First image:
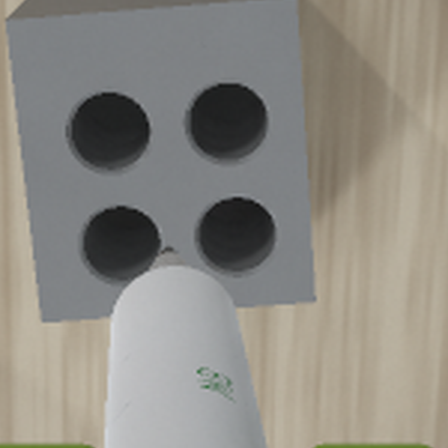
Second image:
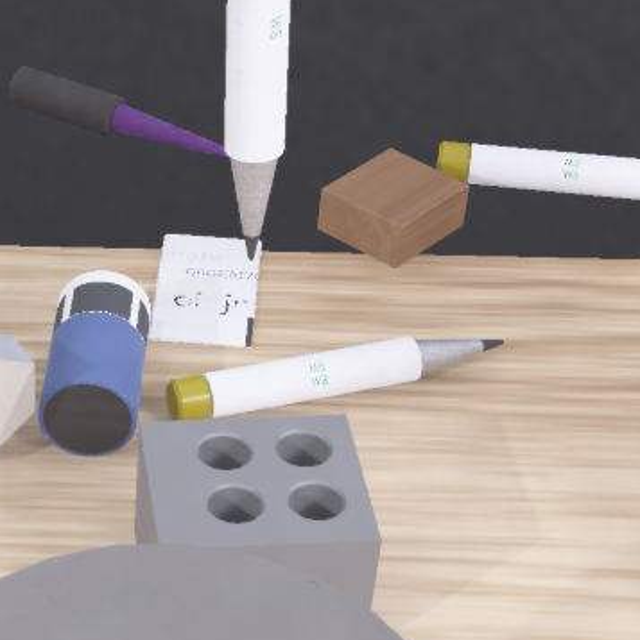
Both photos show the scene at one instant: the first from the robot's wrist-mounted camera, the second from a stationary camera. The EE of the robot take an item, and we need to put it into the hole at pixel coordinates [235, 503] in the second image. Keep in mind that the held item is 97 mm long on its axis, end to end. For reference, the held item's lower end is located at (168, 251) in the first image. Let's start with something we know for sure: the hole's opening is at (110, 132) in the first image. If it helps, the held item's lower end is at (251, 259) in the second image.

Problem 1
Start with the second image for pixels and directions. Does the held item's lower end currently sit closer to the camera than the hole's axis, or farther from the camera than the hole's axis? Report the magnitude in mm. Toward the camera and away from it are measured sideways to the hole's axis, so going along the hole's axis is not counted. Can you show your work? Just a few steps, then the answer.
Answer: The second image: leading end at (251, 259), hole at (235, 503)
The first image: leading end at (168, 251), hole at (110, 132)
Let g be the gap along the axis, d the offset away from the second image's camera, and s the offset to the right in the second image
s ≈ -1.3 mm
In the second image it looks 53.1 mm out along the axis: 0.75 g + 0.66 d = 53.1
In the first image it looks 10.3 mm across the axis (right is positive): 0.98 d + 0.18 s = 10.3
Solving: g = 61.3 mm, d = 10.7 mm
So: Farther, 10.7 mm

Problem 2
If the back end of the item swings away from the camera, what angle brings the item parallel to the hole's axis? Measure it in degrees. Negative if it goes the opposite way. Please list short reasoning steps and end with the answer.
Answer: If it were straight, the item would be seen about 55° from end-on
It's seen about 58° from end-on
Its back end leans 58 - 55 = 3° farther from the camera, so its leading end points closer to the camera
So: -3

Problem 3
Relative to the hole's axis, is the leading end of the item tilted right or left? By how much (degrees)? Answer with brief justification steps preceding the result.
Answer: Leading end at (251, 259)
50 mm back along its center line: (257, 48)
If it were straight, that would be at (269, 53)
The difference has a component of 12.3 px left
At about 5.02 px/mm, that's 12.3 / 5.02 = 2.5 mm
Its back end leans asin(2.5 / 50) = 3° that way, so its leading end points right
So: Right, 3°
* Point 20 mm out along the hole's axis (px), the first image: (101, 163)
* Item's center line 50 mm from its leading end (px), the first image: (182, 418)
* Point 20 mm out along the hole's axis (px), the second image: (241, 437)
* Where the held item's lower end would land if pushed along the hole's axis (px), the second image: (232, 472)
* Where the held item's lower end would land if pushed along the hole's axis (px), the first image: (177, 131)
